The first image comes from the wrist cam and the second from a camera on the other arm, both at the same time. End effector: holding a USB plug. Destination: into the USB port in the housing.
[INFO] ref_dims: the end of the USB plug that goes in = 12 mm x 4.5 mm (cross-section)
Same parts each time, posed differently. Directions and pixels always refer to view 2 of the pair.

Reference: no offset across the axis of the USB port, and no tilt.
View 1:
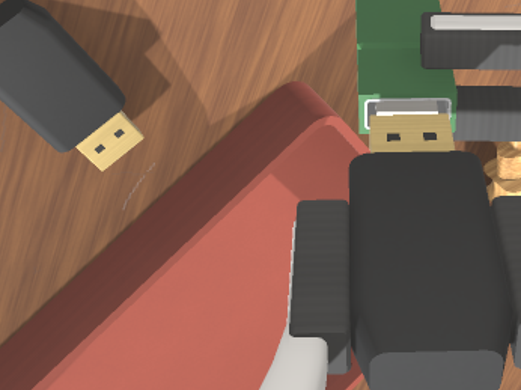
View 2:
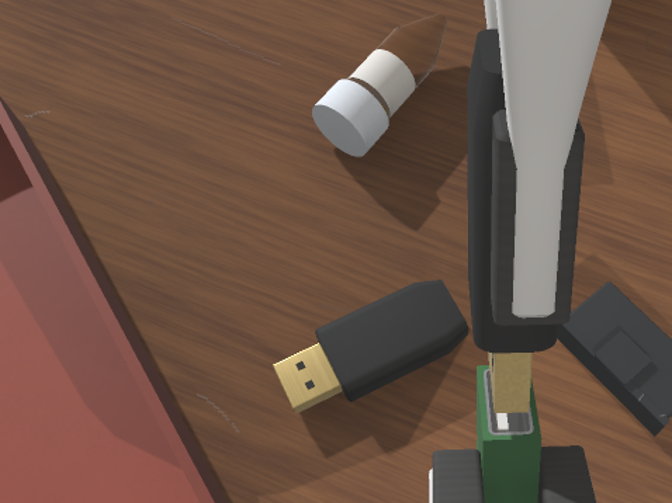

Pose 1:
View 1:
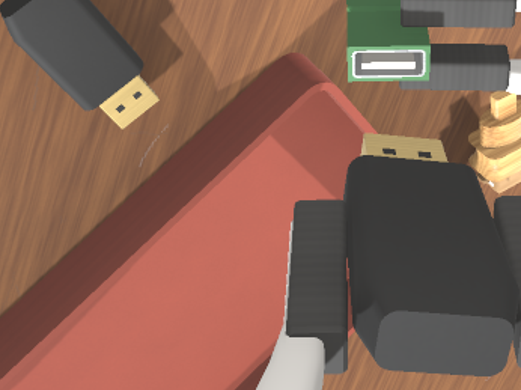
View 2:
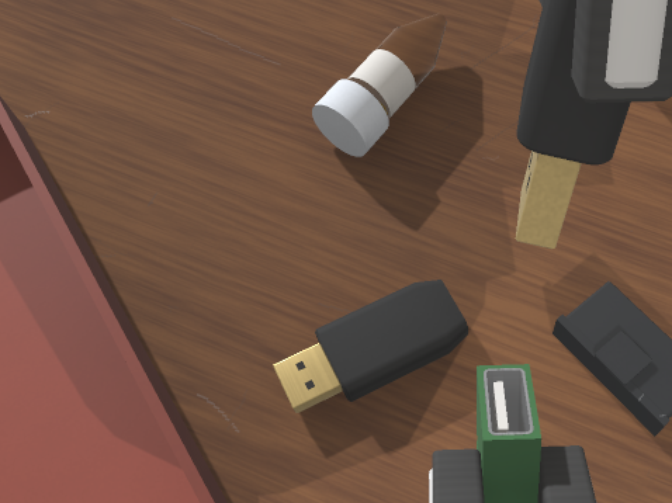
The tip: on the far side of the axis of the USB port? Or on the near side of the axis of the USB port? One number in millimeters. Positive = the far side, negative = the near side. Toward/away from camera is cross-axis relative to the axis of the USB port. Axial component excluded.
-0.2

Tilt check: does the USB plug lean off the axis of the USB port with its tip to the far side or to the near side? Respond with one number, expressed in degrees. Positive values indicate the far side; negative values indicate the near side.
1.2

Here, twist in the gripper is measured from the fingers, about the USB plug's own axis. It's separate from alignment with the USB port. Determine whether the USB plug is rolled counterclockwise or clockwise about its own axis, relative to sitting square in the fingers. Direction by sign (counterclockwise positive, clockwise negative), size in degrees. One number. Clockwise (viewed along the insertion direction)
-8.5

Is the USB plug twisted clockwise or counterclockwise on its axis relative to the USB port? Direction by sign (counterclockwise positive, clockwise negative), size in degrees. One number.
-8.7

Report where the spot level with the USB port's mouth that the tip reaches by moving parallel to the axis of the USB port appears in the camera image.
(528, 402)

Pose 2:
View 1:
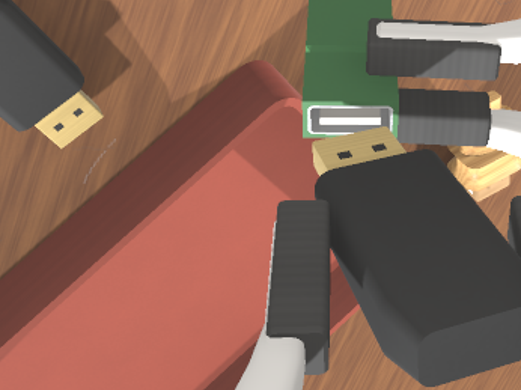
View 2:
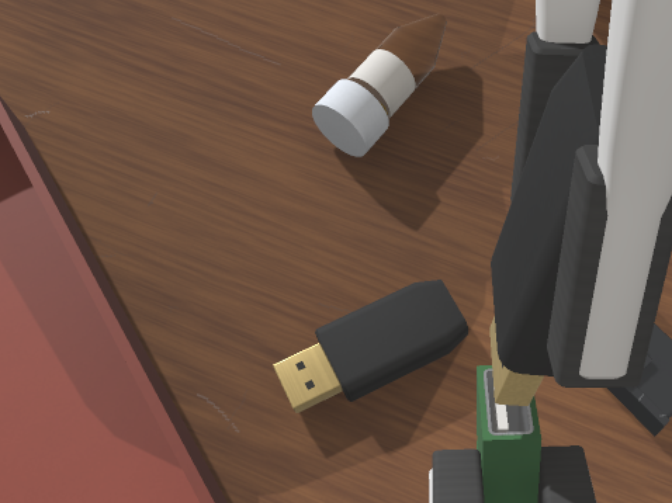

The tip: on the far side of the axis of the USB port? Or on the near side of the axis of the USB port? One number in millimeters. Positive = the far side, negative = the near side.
0.0

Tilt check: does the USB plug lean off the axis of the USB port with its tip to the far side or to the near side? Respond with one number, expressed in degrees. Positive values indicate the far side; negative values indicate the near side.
17.0

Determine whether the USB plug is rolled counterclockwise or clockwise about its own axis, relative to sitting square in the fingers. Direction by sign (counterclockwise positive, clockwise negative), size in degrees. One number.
1.8

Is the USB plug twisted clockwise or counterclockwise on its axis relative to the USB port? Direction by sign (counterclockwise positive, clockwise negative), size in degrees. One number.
1.7

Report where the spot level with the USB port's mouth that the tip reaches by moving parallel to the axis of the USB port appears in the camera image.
(507, 400)

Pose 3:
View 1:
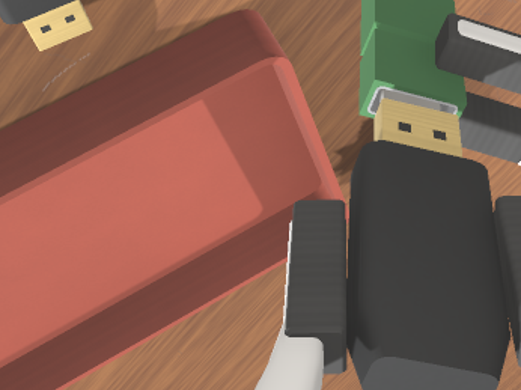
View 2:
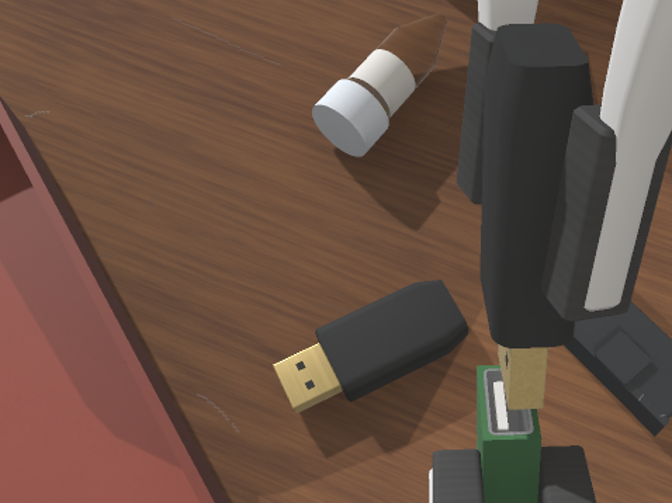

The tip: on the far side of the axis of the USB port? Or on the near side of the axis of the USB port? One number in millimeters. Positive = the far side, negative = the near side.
0.3

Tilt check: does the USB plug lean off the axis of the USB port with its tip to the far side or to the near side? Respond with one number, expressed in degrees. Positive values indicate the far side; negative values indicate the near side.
-0.7

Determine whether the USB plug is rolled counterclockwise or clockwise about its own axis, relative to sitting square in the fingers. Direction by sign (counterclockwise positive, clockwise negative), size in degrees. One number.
-16.5

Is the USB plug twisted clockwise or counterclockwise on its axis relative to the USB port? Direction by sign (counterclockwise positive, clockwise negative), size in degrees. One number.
2.3

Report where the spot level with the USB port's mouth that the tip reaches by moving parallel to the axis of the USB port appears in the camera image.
(518, 398)

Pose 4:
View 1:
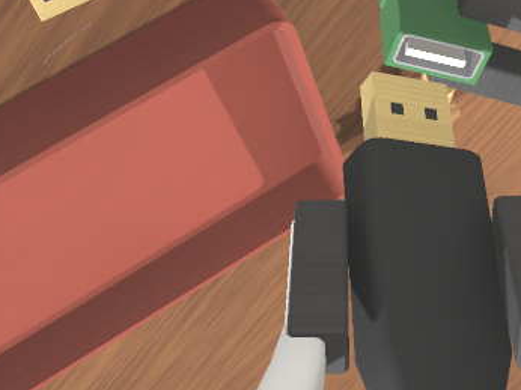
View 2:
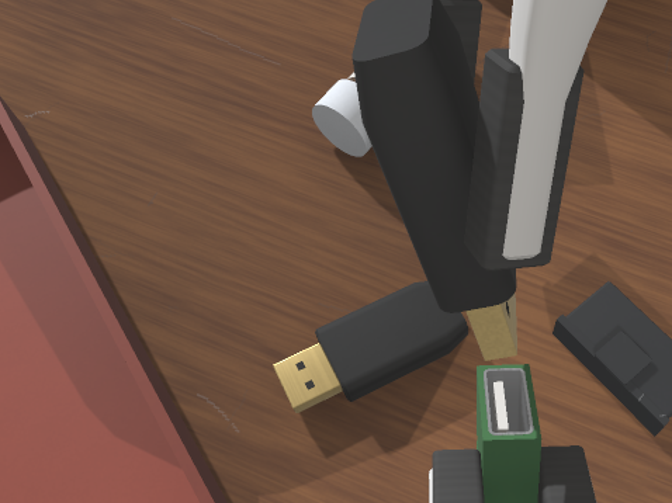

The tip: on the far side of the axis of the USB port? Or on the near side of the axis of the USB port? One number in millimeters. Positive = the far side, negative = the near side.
6.1

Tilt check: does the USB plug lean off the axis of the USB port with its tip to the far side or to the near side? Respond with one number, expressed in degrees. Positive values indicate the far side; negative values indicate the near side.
8.9

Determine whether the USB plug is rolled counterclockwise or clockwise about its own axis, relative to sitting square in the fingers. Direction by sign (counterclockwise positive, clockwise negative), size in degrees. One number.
-23.5

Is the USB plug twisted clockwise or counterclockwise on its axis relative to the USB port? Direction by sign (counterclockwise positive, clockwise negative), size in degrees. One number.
-4.6

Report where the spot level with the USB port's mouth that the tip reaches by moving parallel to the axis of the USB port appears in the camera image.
(499, 371)

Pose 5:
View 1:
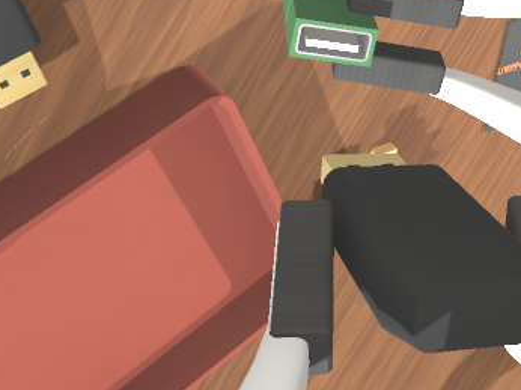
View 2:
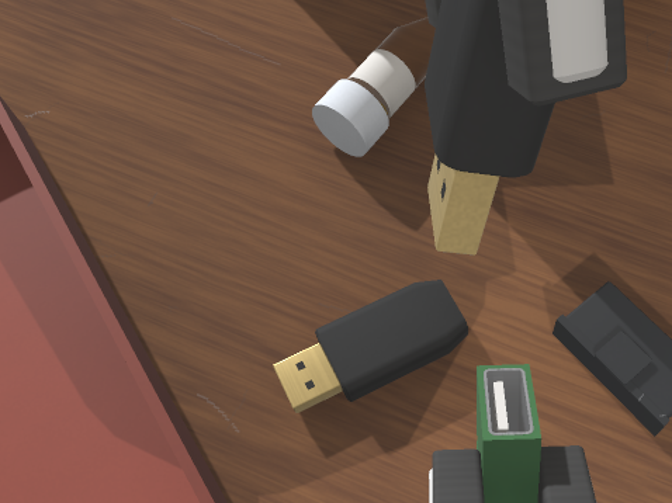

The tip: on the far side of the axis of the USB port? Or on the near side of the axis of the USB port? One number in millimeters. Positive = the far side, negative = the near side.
-2.9

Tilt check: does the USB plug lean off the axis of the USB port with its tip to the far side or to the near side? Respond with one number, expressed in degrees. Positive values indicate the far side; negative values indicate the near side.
6.5

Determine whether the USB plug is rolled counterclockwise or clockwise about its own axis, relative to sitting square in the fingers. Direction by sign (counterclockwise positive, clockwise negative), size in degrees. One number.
-5.6

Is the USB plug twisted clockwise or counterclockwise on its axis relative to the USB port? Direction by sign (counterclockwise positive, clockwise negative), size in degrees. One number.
4.8

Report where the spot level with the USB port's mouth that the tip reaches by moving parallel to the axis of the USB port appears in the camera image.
(454, 414)
